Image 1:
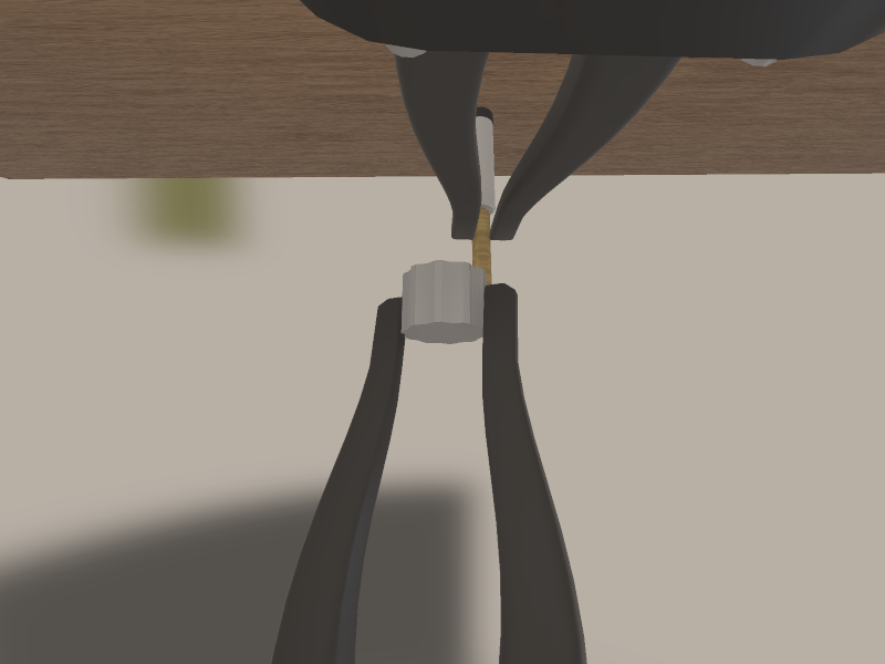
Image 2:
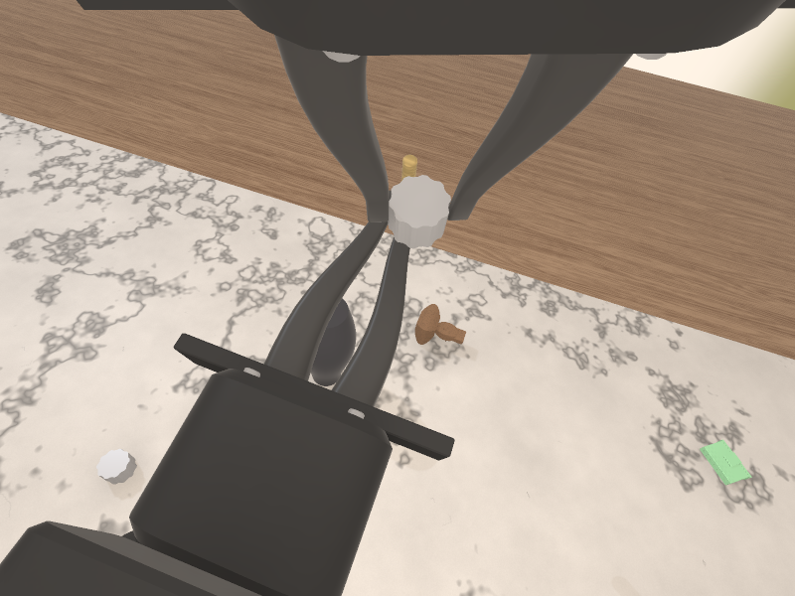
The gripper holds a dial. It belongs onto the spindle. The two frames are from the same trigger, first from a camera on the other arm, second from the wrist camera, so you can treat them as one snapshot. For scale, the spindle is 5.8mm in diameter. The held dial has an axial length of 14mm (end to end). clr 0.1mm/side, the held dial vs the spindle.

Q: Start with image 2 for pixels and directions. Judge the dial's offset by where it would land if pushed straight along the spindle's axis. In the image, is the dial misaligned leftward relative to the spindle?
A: No
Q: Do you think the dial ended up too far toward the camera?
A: Yes
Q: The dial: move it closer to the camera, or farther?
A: Farther
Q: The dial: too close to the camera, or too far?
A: Too close
